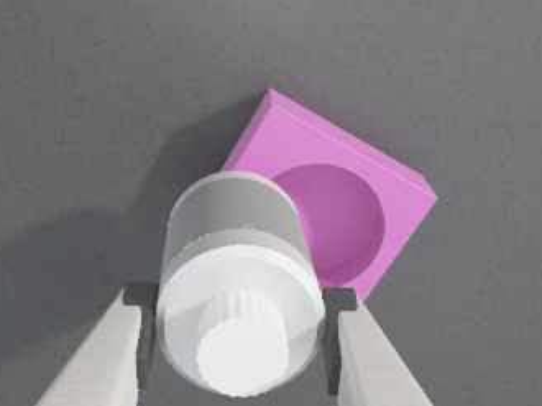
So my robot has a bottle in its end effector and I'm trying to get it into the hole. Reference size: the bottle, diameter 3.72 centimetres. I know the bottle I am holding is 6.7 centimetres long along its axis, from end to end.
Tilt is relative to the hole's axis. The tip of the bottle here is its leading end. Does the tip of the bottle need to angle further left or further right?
Further right
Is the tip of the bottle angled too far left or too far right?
Too far left
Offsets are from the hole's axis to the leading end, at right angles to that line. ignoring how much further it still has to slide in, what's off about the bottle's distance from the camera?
it's too close
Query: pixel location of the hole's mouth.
[315, 229]
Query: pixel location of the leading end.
[233, 231]
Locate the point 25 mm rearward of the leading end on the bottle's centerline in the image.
[236, 268]
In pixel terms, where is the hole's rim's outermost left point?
[247, 234]
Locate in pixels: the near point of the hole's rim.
[311, 163]
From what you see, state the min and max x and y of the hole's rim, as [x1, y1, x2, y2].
[247, 164, 384, 290]
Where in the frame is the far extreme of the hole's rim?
[319, 290]
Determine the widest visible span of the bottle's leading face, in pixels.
117 px
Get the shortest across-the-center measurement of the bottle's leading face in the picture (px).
107 px
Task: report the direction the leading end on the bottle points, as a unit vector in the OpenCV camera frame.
[-0.02, -0.34, 0.94]
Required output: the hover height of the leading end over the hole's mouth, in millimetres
8.4 mm
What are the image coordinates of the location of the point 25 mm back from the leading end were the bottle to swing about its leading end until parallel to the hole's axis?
[232, 268]
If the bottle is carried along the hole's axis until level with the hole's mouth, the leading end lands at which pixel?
[234, 220]
